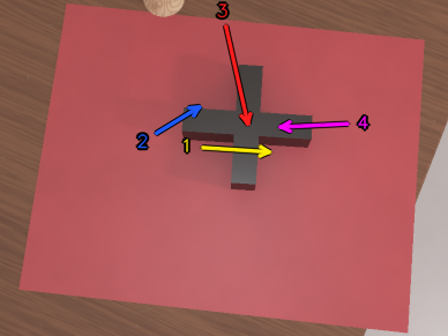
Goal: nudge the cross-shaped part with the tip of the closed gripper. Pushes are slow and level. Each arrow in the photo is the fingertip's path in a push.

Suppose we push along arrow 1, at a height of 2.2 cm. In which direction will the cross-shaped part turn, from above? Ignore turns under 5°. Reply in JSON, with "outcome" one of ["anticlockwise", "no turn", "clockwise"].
{"outcome": "anticlockwise"}
